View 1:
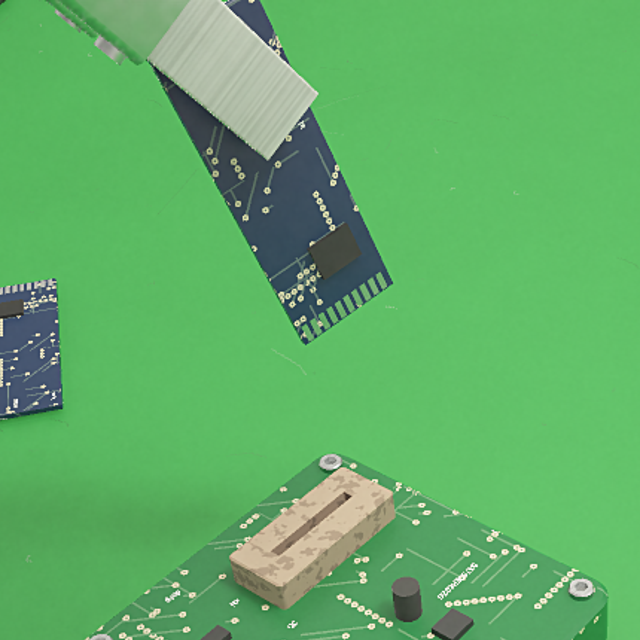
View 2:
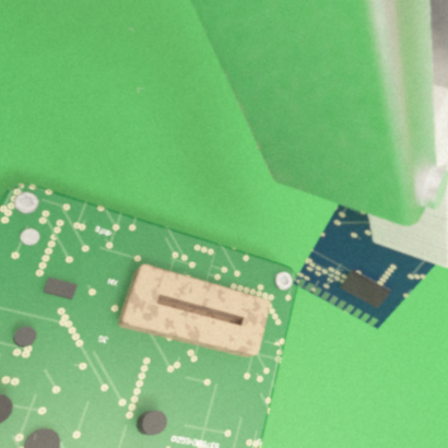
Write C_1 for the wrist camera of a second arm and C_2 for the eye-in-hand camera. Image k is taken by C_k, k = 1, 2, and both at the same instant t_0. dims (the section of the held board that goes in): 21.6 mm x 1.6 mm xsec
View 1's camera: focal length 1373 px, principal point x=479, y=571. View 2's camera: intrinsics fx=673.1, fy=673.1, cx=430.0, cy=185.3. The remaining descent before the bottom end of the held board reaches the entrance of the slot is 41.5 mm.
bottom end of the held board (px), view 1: x=348, y=313
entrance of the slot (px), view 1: x=312, y=523
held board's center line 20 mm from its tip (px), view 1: x=305, y=229
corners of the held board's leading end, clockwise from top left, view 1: x=302, y=343, x=389, y=281, x=393, y=284, x=305, y=346
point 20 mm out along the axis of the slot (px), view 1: x=298, y=449
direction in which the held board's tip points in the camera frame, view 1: [0.33, 0.66, 0.68]
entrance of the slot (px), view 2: x=201, y=310
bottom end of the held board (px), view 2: x=336, y=304
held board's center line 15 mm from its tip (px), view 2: x=358, y=274
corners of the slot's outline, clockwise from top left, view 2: x=159, y=294, x=244, y=316, x=241, y=326, x=156, y=303
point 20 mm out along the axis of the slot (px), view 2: x=225, y=298
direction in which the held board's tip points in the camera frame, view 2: [-0.40, 0.54, 0.74]
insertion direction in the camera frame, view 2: [-0.55, 0.29, 0.78]
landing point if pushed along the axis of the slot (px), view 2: x=269, y=327
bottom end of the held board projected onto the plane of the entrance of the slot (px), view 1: x=370, y=474

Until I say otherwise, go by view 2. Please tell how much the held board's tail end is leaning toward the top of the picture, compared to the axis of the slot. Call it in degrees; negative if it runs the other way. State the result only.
17

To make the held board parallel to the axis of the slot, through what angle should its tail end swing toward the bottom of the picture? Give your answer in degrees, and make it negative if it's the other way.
17

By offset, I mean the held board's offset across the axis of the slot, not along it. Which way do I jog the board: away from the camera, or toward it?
toward

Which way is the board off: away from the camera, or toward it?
away

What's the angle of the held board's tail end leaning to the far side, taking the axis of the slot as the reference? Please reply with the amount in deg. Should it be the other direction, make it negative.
-1

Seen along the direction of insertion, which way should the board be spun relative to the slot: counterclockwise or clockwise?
It should be spun counterclockwise.
